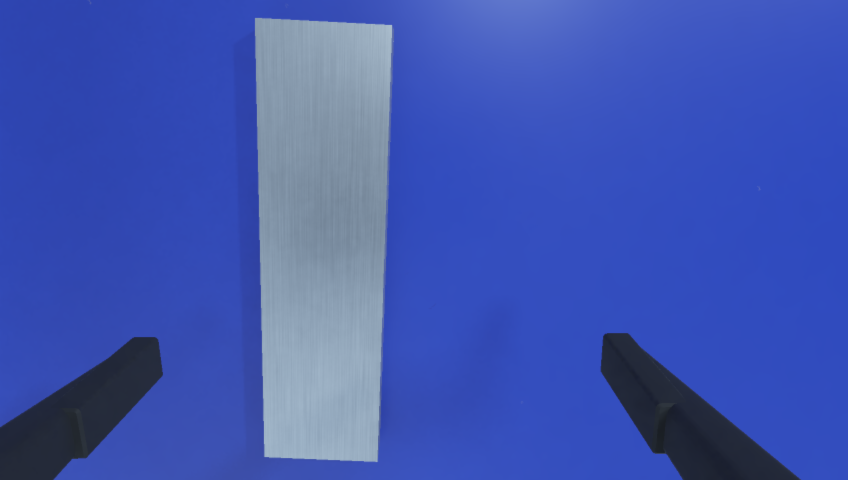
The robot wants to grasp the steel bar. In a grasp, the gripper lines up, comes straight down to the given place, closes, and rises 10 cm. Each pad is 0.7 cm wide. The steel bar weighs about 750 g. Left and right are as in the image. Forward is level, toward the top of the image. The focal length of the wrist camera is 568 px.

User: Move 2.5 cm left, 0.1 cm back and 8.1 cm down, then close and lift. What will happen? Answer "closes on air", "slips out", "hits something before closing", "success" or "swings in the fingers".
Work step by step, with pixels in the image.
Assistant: Open fingertips: (191, 259) and (465, 257)
Their height above the table: 0.9 cm
Way in: clear.
The fingers overlap it by 0.4 cm from their tips.
Width at the pads: 4.5 cm
Once gripped, the pads press on it head-on.
Weight: about 750 g
Center of mass: (325, 256), 0.1 cm horizontally from the middle of where it's gripped
The pads can hold that.
Answer: success

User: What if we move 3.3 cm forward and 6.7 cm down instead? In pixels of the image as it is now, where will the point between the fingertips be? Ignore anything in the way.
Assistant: (393, 173)

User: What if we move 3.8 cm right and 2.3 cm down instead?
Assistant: (527, 316)

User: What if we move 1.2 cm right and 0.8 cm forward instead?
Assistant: (433, 323)

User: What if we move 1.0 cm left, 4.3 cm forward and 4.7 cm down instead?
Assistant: (354, 146)
